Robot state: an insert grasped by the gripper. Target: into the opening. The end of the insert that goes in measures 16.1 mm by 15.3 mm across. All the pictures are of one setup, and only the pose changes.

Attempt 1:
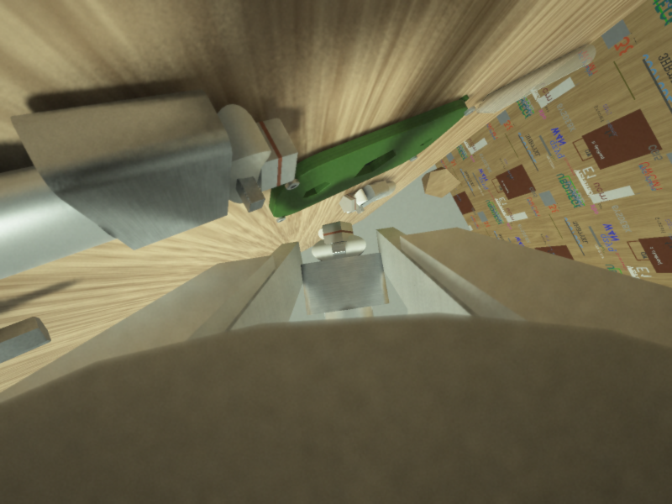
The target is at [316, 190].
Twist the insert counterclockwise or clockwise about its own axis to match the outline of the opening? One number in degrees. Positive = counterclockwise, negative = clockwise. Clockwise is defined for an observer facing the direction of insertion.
-19

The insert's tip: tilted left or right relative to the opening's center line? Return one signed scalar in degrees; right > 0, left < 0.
19
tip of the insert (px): [335, 225]
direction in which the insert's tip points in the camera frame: [-0.14, -0.98, 0.16]

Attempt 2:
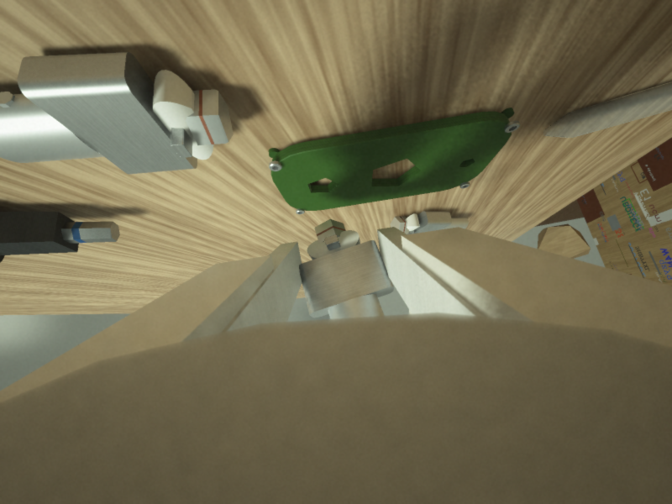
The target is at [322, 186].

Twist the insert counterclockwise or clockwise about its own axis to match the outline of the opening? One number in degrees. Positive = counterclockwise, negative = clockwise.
-3

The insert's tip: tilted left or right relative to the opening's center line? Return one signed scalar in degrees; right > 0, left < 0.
-9

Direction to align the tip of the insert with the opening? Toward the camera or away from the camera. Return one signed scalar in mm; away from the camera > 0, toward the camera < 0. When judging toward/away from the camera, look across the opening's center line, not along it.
-3.4
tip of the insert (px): [328, 227]
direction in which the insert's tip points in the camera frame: [-0.28, -0.85, 0.44]

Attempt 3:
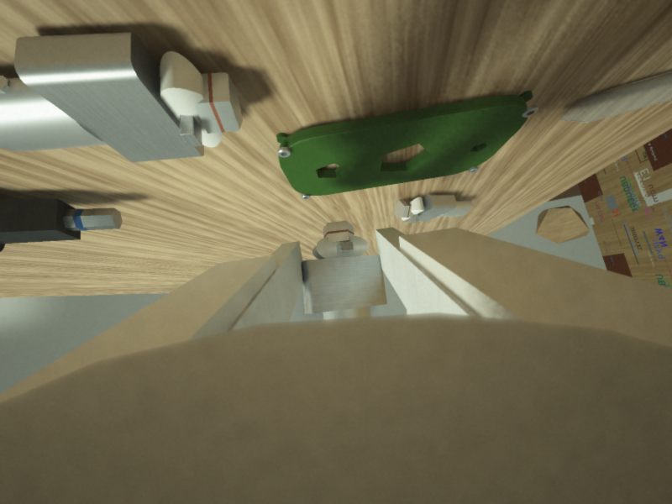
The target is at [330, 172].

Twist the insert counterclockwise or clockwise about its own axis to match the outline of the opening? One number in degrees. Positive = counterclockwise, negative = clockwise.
18

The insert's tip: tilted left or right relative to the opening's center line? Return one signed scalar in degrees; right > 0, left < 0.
2

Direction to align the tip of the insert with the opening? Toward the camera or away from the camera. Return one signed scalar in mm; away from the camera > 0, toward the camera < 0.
-2.1
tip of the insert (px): [337, 225]
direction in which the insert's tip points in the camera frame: [-0.11, -0.98, 0.18]

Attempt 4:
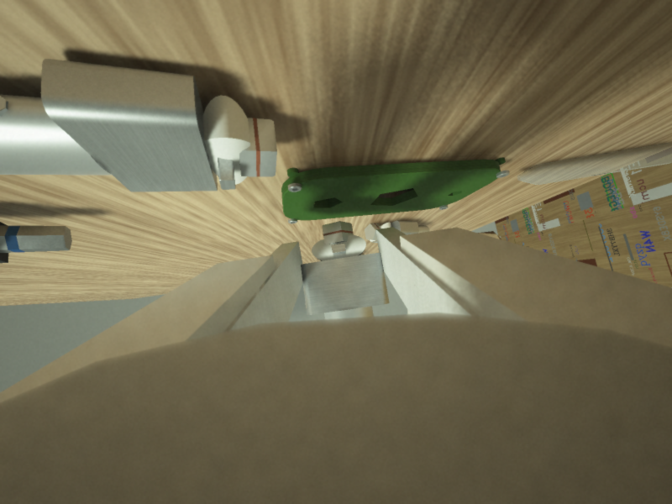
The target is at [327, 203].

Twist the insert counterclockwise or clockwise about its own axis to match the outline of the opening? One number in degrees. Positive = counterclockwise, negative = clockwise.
-13

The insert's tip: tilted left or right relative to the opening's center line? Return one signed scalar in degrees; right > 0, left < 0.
0

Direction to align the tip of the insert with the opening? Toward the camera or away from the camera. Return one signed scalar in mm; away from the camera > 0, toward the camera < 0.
3.8
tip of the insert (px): [335, 225]
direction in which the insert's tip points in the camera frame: [-0.14, -0.98, 0.16]

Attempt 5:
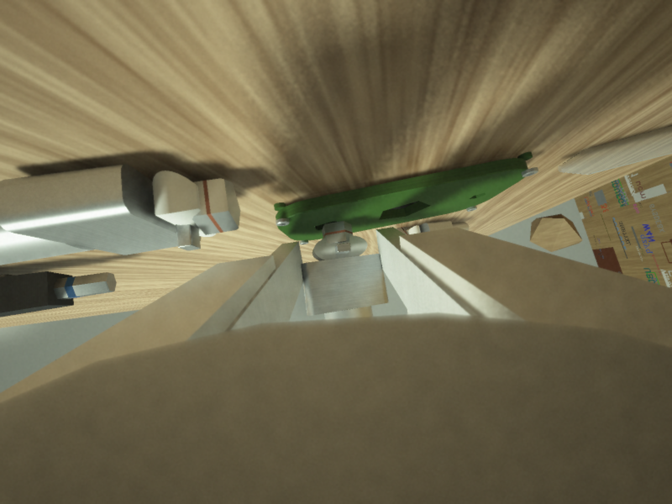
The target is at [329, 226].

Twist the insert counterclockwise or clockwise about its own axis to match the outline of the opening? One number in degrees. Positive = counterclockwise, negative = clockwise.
13

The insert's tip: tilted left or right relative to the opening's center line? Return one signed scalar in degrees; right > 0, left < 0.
3
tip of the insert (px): [335, 225]
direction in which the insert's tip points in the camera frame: [-0.14, -0.98, 0.16]

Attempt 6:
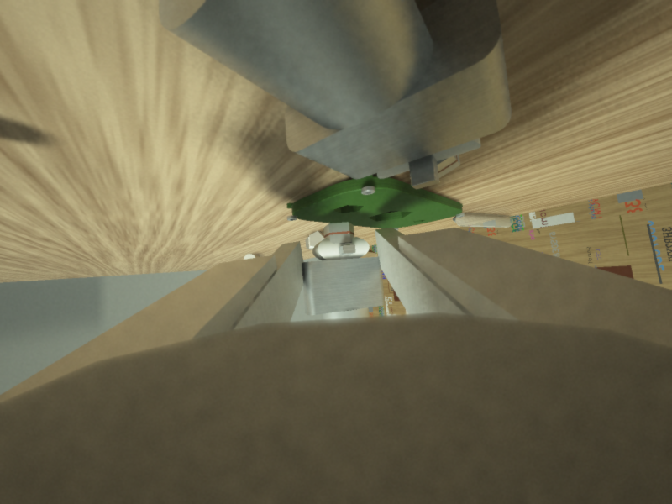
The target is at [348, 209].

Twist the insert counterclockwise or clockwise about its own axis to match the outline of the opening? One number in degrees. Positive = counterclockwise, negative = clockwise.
-27

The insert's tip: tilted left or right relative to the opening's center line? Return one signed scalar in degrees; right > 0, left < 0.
0

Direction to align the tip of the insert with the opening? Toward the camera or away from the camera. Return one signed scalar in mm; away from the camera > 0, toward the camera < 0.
3.1
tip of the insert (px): [338, 225]
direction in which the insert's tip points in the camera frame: [-0.09, -0.99, 0.10]

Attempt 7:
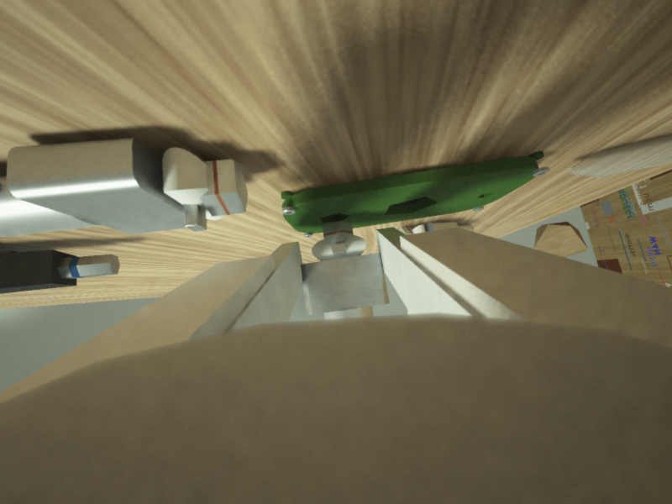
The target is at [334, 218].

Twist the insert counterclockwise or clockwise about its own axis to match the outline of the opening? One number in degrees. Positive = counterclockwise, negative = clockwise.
0

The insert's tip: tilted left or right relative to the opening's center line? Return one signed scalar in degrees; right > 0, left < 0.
0

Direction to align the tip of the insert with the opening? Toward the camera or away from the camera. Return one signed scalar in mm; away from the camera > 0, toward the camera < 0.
0.0
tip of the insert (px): [335, 225]
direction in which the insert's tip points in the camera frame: [-0.14, -0.98, 0.16]

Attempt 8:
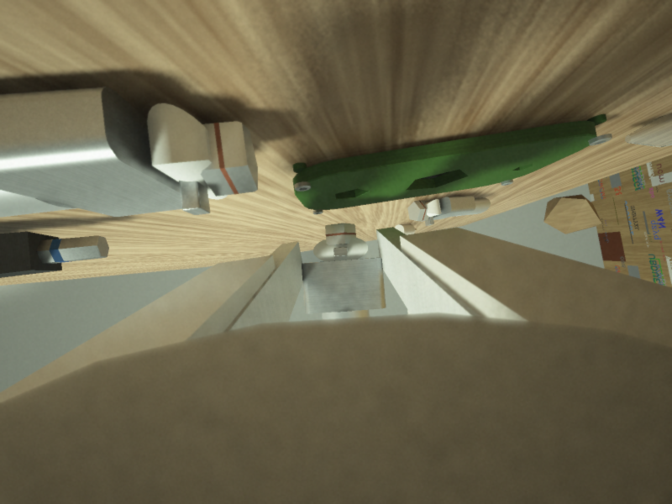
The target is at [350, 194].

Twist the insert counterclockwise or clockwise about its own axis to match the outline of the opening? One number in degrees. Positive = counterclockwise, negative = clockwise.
0

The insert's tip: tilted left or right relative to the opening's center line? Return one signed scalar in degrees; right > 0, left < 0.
4

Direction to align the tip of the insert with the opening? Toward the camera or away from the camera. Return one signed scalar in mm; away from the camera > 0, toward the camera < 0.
-14.3
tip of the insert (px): [338, 225]
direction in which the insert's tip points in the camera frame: [-0.08, -1.00, 0.04]
